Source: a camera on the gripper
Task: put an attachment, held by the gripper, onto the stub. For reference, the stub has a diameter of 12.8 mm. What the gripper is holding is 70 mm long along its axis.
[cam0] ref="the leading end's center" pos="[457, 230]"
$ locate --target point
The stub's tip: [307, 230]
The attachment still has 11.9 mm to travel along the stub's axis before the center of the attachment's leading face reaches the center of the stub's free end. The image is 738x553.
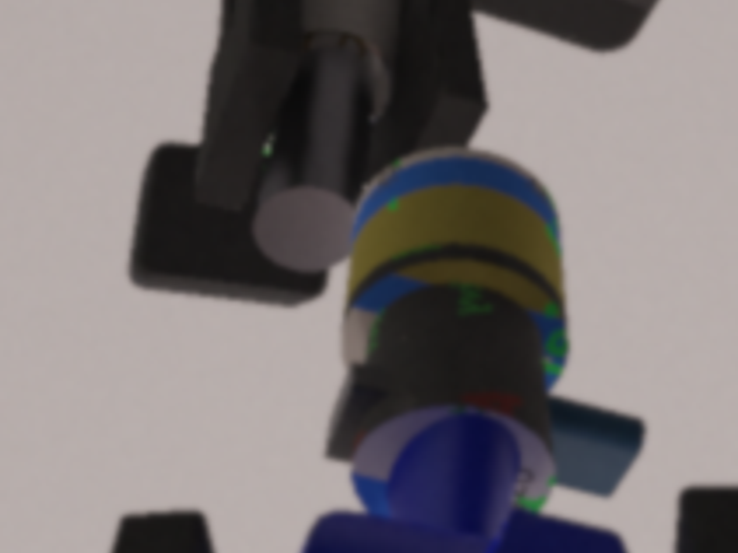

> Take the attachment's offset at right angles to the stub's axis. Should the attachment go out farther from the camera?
Yes
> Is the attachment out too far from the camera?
No
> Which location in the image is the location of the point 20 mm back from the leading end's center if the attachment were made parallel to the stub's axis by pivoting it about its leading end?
[456, 358]
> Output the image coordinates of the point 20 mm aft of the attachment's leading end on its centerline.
[454, 355]
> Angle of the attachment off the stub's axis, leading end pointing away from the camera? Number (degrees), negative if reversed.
1.3
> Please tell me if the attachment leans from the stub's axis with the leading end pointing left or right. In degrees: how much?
0.6° right
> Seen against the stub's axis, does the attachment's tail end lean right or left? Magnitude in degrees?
0.6° left
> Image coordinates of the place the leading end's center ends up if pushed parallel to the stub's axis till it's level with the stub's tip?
[457, 166]
